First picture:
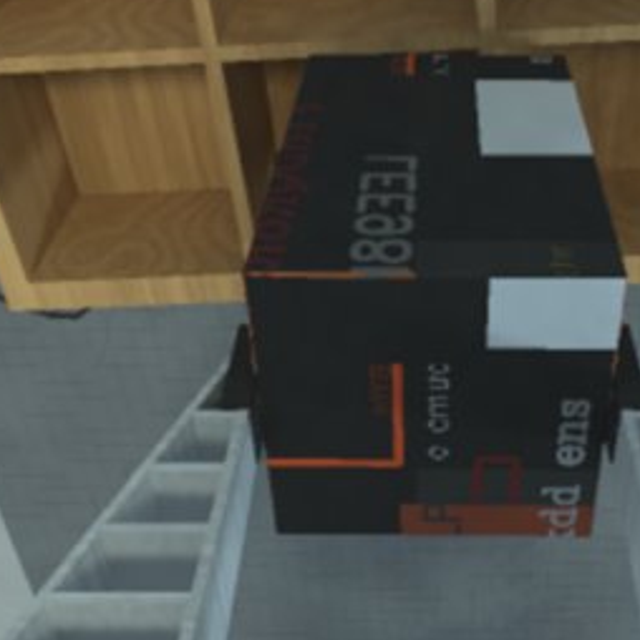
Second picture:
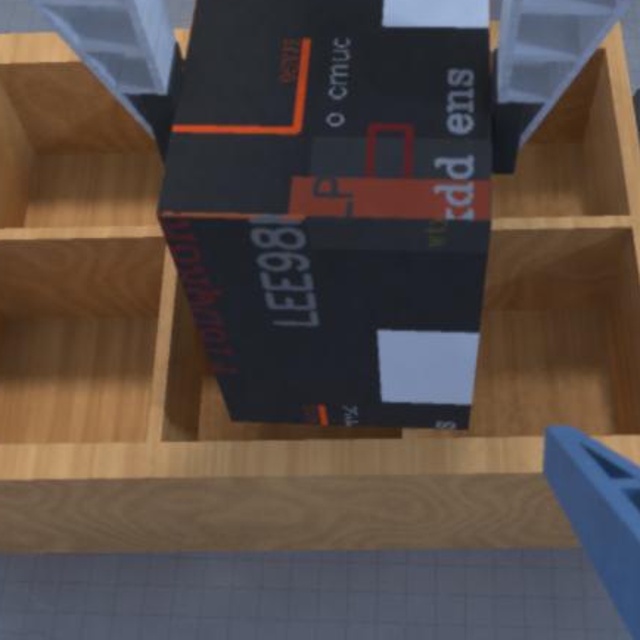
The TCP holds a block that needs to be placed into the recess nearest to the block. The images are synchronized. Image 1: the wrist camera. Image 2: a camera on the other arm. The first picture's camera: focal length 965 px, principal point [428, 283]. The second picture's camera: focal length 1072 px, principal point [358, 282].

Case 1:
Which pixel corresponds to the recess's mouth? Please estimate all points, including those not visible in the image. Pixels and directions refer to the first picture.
[362, 169]
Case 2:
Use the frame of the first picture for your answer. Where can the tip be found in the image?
[436, 167]
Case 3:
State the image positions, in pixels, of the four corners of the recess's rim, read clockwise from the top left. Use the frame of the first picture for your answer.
[220, 61], [479, 48], [485, 262], [261, 272]
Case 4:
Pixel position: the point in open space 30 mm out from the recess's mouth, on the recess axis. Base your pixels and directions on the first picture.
[353, 235]
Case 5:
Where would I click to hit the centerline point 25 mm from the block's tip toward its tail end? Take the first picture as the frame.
[435, 220]
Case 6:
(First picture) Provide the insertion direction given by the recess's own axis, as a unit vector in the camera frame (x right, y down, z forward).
[0.00, -0.58, 0.81]
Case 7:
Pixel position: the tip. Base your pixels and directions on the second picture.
[356, 321]
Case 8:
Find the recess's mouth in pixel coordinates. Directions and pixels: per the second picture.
[285, 331]
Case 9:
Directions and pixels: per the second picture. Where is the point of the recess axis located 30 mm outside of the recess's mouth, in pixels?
[272, 272]
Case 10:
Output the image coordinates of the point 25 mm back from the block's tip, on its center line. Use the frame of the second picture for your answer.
[351, 270]
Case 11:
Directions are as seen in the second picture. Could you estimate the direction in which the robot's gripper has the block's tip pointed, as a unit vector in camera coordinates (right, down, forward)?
[0.04, 0.51, 0.86]
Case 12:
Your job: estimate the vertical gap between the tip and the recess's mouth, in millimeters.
3 mm
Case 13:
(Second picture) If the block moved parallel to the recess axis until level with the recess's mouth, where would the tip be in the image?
[356, 326]
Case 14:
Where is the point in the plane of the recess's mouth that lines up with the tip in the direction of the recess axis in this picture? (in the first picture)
[436, 161]
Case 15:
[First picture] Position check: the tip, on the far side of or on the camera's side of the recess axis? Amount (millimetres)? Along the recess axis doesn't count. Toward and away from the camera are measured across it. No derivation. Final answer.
camera's side, 3 mm
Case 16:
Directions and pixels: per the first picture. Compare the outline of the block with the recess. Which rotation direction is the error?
Clockwise
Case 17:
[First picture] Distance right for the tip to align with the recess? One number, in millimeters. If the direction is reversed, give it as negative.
-18
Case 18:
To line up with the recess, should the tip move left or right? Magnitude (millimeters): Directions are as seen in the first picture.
left, 18 mm
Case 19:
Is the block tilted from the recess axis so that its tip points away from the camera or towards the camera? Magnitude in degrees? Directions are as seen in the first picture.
away, 1°
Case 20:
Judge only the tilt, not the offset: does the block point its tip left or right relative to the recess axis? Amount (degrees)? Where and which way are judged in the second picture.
0°
